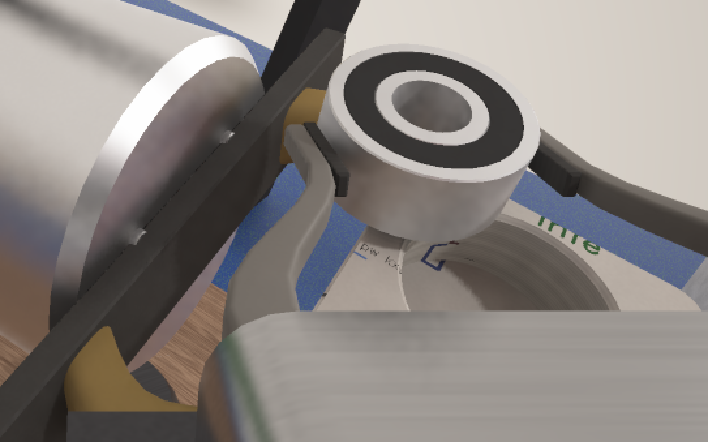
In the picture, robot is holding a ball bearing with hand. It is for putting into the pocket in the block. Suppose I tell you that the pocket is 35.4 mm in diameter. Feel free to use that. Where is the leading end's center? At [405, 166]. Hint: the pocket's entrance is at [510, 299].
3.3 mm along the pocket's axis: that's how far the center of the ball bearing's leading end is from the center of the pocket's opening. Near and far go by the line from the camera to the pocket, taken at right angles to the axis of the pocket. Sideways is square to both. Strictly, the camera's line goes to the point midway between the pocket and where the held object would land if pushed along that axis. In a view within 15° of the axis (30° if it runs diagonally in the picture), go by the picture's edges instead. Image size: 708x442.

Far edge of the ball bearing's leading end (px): [446, 119]

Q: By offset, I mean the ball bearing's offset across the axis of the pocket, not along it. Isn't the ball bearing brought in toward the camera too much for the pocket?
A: No

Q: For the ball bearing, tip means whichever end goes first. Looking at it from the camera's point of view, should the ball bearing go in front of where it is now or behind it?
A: front

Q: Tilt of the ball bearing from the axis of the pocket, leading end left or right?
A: Right

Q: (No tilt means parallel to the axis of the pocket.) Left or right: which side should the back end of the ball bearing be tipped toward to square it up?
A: Right
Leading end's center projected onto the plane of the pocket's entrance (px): [399, 177]

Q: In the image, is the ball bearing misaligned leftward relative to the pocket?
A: Yes
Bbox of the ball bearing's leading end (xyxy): [311, 103, 505, 241]
